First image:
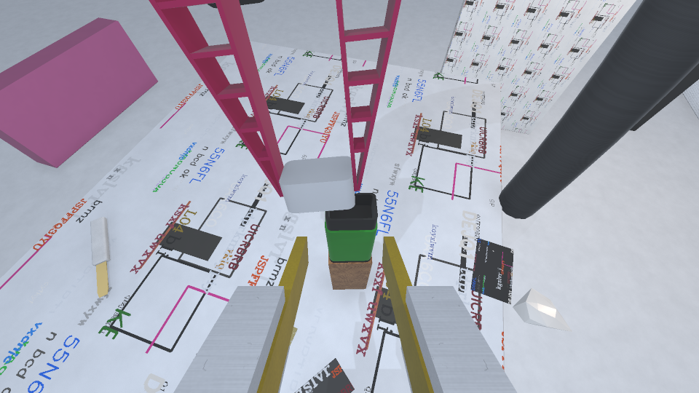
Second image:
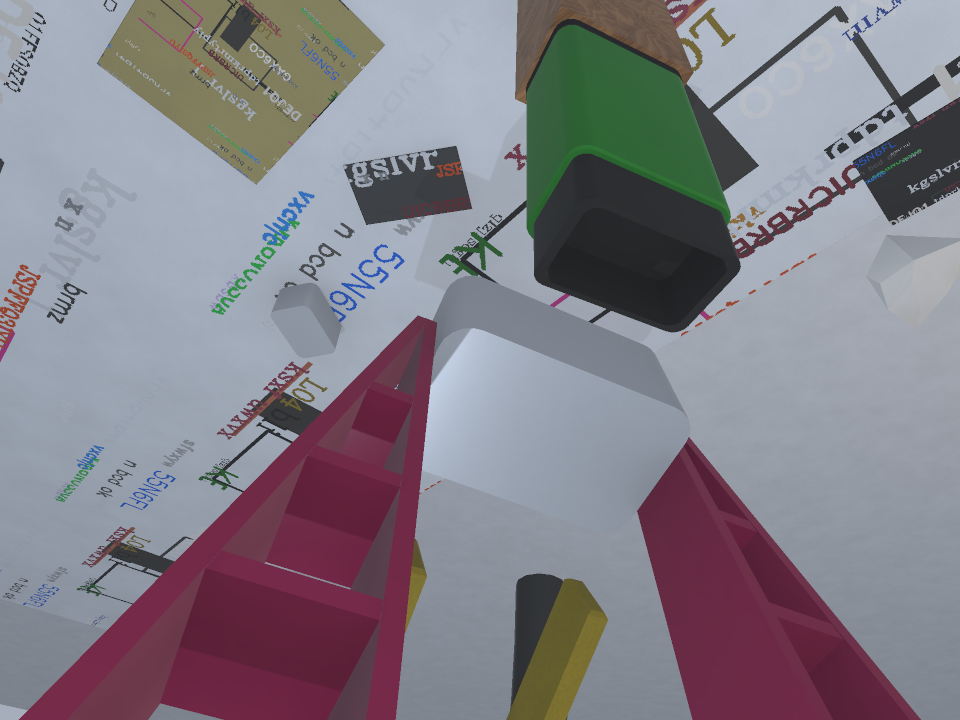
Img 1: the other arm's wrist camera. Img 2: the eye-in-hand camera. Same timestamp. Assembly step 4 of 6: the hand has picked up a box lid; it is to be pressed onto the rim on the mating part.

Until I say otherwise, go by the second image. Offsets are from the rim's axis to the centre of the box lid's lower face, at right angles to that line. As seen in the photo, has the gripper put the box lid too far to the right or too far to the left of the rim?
It has put it too far to the left.
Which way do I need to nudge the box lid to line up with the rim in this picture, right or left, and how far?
Right, 23 mm
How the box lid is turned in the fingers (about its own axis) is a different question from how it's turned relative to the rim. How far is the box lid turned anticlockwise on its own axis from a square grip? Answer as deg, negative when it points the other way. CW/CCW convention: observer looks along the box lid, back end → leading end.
0
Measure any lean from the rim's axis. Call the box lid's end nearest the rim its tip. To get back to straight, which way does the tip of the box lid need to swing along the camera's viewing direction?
Toward the camera
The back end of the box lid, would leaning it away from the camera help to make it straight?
Yes
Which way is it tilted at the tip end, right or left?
left
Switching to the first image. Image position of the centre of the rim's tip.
x=351, y=206
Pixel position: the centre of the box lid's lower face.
x=322, y=197
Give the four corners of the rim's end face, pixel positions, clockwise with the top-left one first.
x=325, y=193, x=375, y=192, x=378, y=219, x=325, y=220
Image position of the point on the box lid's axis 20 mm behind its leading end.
x=317, y=173
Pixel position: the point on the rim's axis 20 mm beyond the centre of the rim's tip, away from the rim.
x=351, y=192
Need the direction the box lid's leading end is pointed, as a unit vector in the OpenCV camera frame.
[0.10, 0.77, 0.63]
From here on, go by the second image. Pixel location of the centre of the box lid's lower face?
x=532, y=372
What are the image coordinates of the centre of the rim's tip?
x=635, y=271
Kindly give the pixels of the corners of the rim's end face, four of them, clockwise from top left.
x=583, y=192, x=748, y=262, x=678, y=336, x=528, y=279
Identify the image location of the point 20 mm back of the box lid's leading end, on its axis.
x=541, y=429
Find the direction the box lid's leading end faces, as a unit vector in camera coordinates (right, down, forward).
[0.00, -0.47, 0.88]
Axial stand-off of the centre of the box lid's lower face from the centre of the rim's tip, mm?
30 mm
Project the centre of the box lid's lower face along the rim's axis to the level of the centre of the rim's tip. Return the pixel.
x=531, y=274
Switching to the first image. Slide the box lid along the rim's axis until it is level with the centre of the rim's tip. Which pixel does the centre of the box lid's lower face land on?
x=325, y=218
